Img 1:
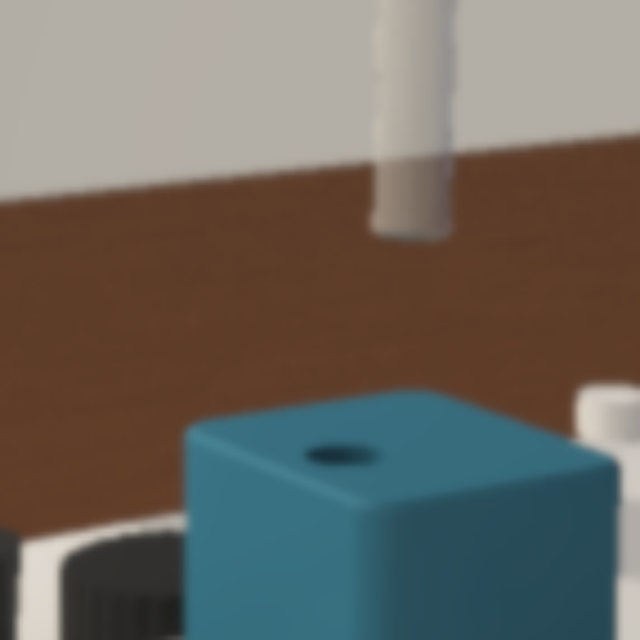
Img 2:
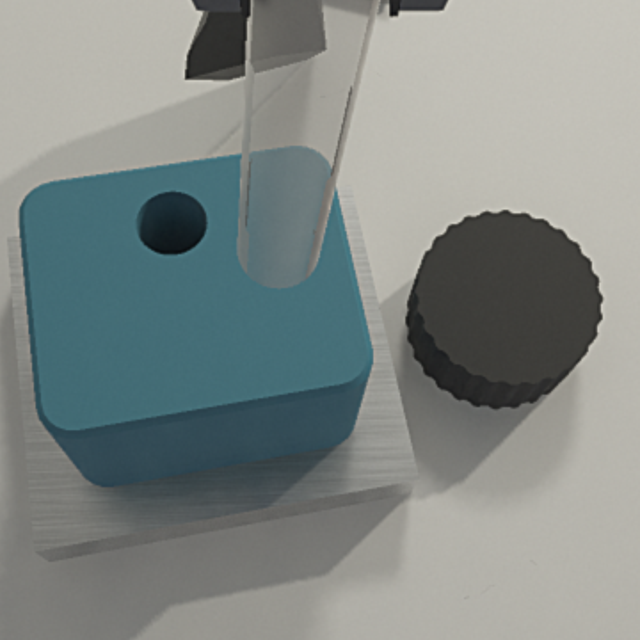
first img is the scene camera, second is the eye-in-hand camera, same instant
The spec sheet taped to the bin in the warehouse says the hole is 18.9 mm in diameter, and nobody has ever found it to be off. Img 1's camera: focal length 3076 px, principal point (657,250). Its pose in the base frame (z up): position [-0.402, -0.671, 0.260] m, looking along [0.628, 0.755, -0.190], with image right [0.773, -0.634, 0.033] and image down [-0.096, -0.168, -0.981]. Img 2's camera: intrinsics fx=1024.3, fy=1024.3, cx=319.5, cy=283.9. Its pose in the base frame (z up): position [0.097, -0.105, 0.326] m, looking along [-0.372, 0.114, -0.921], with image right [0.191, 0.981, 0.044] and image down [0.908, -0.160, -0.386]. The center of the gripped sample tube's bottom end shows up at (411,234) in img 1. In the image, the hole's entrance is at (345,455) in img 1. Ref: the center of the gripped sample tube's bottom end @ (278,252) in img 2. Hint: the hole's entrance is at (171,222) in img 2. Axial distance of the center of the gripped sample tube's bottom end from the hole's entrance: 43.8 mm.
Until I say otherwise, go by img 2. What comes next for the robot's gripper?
Tilt the gripped sample tube's back end 3° left and 2° away from the camera, pivoting on its tip. Shift the gripped sample tube 24.3 mm left and 31.4 mm away from the camera. Then push it straight in.

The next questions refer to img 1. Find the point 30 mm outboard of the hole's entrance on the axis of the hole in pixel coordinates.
(347,325)

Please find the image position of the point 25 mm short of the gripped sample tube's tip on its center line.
(414,128)

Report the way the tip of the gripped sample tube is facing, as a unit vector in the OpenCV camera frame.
[-0.04, 0.99, 0.13]

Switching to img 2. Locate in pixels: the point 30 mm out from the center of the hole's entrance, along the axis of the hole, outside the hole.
(160,167)

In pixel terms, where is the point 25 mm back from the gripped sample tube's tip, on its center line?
(285,201)

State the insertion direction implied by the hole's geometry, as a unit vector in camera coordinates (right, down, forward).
[-0.04, 0.39, 0.92]

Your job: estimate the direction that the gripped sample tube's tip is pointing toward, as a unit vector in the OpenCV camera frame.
[-0.09, 0.36, 0.93]

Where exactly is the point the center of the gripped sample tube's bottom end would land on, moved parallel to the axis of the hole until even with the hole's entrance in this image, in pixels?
(276,323)

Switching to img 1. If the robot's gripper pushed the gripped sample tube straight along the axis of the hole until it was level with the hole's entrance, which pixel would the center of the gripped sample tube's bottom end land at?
(408,415)

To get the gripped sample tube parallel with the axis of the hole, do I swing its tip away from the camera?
Yes
